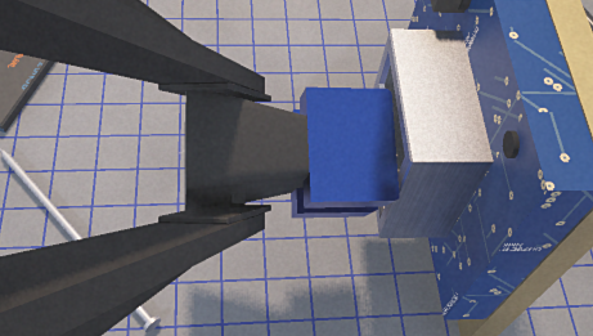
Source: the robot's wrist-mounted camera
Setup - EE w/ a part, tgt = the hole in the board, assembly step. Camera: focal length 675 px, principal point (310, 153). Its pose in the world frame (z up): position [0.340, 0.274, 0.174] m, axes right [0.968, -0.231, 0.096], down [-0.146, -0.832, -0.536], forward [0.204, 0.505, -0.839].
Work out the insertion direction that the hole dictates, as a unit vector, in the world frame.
[0.98, -0.17, 0.00]
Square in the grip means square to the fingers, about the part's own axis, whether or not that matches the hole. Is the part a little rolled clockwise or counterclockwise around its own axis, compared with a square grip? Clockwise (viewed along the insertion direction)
counterclockwise
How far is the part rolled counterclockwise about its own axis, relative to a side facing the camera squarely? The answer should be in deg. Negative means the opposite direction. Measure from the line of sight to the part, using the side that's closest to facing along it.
13
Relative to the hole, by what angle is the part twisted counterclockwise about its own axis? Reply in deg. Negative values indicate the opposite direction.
-19
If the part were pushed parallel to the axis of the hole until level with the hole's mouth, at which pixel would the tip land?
(386, 156)
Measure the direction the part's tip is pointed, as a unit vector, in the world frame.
[0.99, -0.13, -0.07]
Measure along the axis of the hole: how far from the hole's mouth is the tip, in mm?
1.5 mm
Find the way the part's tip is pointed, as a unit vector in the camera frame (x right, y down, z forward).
[0.98, 0.00, 0.19]
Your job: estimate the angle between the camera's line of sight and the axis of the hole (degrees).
77°
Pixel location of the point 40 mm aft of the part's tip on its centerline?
(196, 156)
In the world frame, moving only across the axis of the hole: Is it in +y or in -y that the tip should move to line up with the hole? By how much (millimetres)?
+y, 5.1 mm
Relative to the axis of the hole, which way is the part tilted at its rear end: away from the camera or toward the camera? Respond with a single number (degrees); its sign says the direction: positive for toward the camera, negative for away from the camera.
5
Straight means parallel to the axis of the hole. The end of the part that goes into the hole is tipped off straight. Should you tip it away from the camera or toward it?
toward
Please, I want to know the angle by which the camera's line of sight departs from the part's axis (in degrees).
73°
